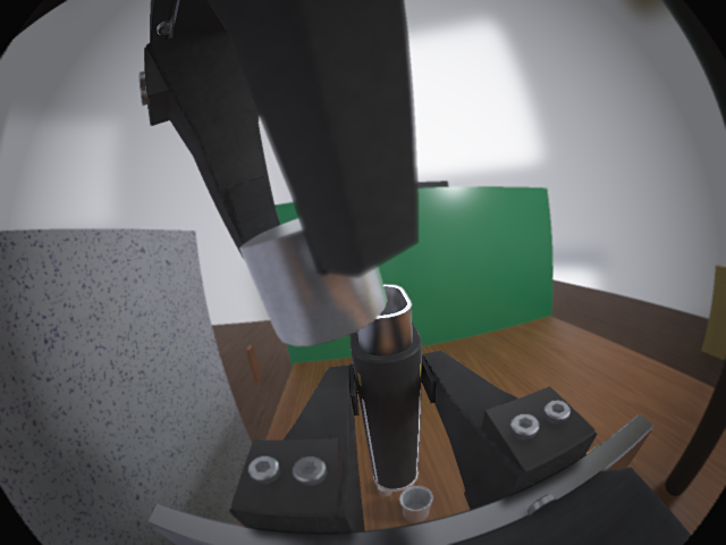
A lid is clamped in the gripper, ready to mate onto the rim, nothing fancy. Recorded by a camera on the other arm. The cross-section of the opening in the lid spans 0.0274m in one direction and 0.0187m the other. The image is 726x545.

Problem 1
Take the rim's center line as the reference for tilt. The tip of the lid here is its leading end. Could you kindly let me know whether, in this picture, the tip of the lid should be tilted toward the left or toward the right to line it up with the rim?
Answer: The tip should be tilted toward the left.
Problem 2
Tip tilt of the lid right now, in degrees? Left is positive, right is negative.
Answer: -10°
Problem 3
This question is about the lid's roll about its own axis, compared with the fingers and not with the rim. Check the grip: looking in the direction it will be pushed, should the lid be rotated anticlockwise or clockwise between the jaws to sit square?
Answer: It should be rotated anticlockwise between the jaws.
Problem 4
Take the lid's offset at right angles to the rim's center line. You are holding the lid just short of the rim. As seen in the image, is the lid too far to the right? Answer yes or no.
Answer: No
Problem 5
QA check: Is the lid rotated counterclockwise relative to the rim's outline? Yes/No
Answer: Yes
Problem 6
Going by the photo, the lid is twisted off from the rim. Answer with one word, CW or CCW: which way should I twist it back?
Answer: CW
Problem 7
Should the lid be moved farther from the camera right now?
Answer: Yes
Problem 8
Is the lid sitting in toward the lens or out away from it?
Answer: in
